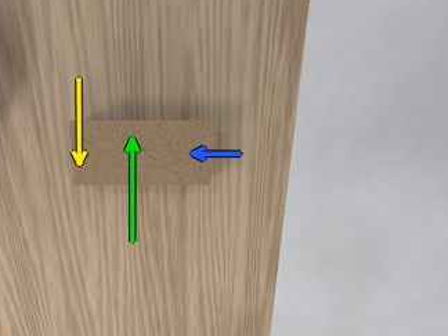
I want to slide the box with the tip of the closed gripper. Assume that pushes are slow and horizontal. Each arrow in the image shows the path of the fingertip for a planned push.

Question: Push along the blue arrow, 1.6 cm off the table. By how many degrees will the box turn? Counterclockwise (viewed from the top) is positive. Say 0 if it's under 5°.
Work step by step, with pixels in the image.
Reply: The push goes from (239, 153) to (192, 153).
In the image, it goes mostly left.
The center of mass is at (142, 153).
The push's line passes through the center of mass.
Pushing left, through the center of mass, slides it with almost no turn.
Answer: 0
